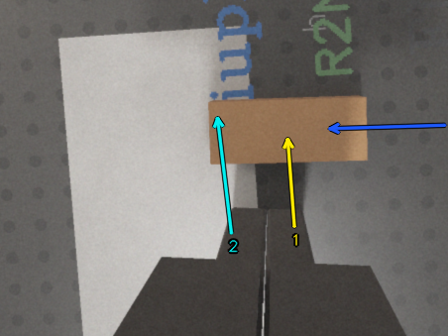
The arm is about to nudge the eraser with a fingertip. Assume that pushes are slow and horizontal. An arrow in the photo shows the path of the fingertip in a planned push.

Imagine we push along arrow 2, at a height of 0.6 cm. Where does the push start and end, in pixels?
From (231, 232) to (217, 118)

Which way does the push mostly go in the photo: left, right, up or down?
up

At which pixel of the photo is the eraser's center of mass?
(287, 128)

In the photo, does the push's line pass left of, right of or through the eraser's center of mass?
Left of it

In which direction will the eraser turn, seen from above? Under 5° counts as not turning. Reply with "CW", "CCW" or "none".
CW
